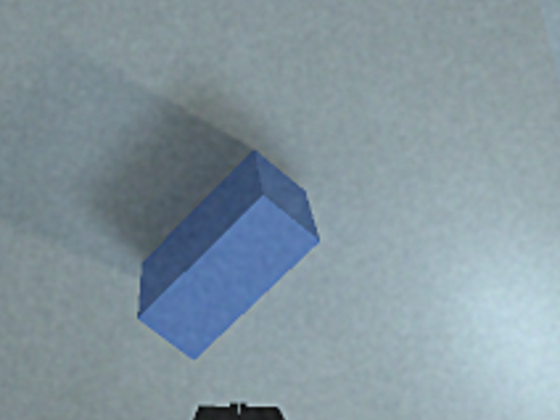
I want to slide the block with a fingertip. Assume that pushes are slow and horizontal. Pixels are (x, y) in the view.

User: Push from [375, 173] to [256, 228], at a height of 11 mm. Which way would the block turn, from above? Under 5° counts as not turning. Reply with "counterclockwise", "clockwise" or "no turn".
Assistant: no turn
